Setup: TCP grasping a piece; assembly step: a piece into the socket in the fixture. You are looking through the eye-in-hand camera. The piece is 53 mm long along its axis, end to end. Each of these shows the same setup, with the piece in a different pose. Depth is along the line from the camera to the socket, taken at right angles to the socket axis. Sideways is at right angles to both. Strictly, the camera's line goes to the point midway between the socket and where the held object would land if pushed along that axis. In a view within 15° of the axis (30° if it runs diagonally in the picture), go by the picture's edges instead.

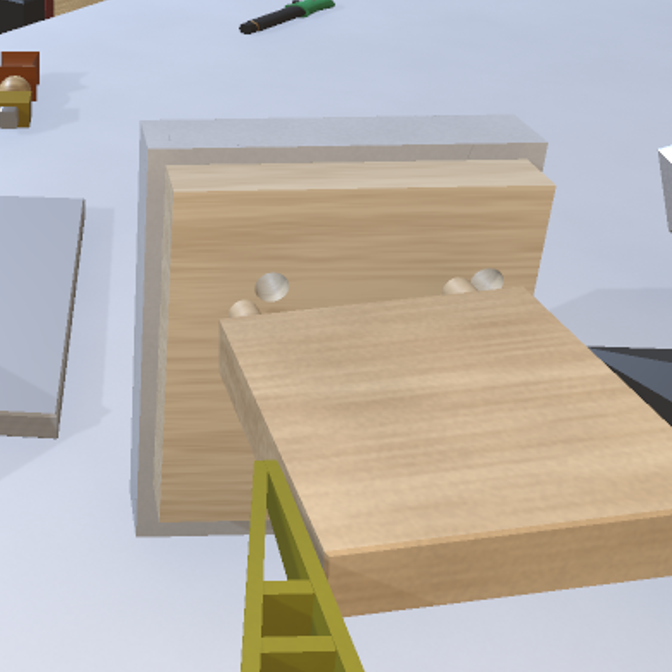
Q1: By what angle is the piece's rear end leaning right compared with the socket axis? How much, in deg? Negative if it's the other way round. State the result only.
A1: 4
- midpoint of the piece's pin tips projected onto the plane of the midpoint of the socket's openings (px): (346, 293)
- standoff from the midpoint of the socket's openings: 2 mm

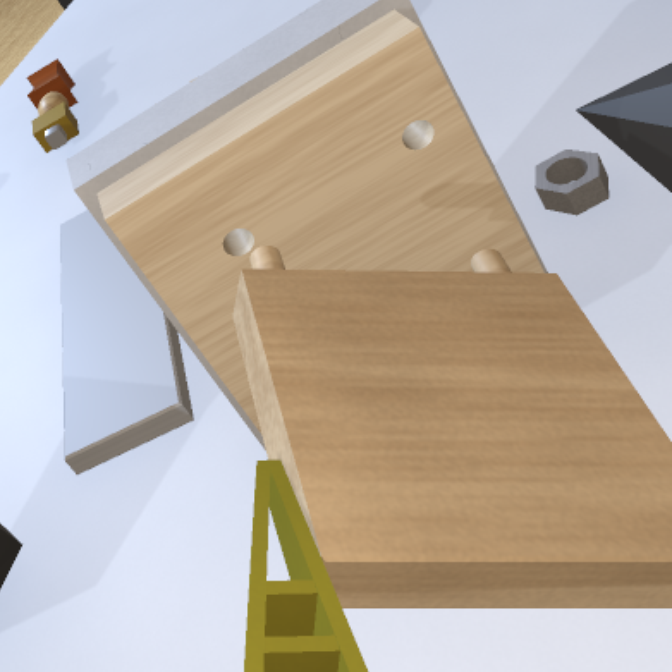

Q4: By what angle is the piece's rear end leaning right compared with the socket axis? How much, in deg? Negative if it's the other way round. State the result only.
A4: -9

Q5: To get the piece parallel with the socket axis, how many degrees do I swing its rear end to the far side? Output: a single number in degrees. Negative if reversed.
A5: -5

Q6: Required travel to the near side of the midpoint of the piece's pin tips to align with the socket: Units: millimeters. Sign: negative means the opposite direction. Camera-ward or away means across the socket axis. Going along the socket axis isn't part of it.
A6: 4
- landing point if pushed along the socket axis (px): (337, 207)
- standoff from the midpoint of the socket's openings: 16 mm

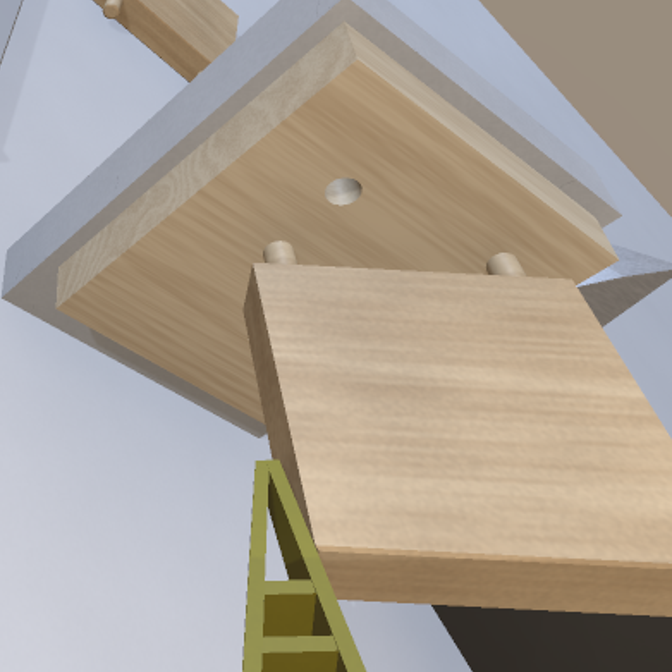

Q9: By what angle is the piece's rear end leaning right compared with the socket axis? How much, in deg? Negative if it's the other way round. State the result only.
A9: 3

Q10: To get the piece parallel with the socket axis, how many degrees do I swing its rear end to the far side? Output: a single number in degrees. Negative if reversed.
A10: 4
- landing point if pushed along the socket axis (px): (388, 252)
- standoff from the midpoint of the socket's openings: 1 mm
